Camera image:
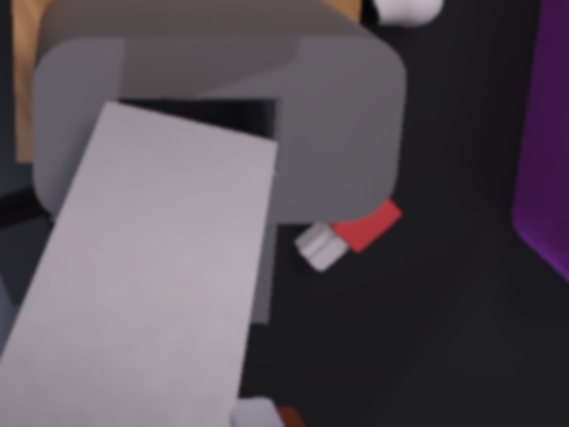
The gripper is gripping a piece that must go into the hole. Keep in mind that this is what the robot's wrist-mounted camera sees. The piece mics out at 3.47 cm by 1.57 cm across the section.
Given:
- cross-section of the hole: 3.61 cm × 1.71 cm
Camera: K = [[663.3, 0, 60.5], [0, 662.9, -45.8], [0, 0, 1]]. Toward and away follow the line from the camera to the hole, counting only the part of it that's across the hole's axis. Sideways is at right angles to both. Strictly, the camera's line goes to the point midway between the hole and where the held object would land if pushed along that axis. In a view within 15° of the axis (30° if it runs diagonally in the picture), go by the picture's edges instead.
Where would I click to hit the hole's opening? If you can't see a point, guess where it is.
(196, 136)
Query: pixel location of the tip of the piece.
(188, 140)
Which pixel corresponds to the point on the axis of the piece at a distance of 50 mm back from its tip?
(116, 396)
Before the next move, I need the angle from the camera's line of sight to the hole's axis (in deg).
29°
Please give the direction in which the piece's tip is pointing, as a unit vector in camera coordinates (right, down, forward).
[0.36, -0.61, 0.71]
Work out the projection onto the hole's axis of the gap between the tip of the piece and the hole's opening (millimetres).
11.7 mm
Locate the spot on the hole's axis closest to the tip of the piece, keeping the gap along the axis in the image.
(207, 162)
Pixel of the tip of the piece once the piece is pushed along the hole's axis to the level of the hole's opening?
(178, 115)
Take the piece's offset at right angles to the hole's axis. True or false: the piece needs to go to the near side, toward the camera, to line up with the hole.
False
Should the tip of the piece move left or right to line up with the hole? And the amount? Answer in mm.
right, 2.0 mm
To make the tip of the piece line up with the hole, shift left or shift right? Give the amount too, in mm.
right, 2.0 mm
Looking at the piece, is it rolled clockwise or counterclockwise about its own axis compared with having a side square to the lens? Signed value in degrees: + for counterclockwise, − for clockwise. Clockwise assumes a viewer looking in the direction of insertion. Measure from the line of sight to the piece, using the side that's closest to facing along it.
+8
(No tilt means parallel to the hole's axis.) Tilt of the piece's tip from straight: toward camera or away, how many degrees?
Toward, 18°
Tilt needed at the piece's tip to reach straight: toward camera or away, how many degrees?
Away, 18°
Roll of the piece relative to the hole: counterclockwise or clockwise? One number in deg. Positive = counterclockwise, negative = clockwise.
0
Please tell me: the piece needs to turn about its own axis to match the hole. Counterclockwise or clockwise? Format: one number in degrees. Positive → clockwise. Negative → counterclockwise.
0
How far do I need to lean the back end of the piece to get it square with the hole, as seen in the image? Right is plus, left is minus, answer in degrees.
30°
